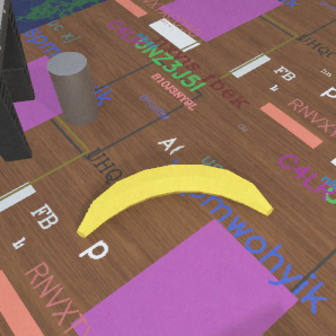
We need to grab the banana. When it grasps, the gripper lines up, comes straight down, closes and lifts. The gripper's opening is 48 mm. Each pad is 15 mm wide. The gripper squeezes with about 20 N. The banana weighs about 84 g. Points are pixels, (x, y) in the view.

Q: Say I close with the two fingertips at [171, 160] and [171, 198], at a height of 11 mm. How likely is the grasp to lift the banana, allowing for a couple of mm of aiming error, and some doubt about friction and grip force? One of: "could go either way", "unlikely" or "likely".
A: could go either way
